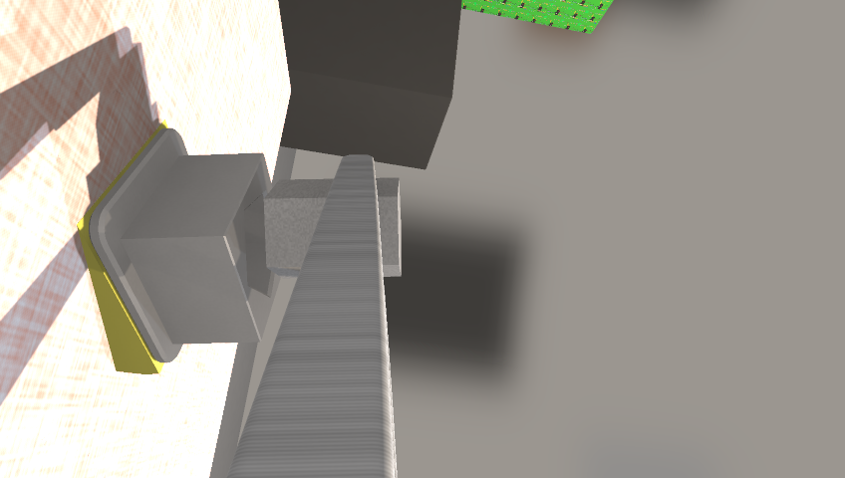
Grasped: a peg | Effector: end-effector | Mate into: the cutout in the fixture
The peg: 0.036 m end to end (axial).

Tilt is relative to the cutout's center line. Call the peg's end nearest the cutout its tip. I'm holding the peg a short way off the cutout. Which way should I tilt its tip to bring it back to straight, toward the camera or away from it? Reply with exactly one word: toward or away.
away
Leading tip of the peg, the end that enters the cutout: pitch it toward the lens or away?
Away
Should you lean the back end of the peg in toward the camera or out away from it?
toward
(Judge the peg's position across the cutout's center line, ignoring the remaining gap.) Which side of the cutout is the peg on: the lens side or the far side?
the lens side
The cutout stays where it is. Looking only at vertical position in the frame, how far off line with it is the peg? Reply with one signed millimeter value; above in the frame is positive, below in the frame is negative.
+4.2 mm
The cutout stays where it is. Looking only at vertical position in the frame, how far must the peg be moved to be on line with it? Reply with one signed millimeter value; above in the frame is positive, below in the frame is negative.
-4.2 mm
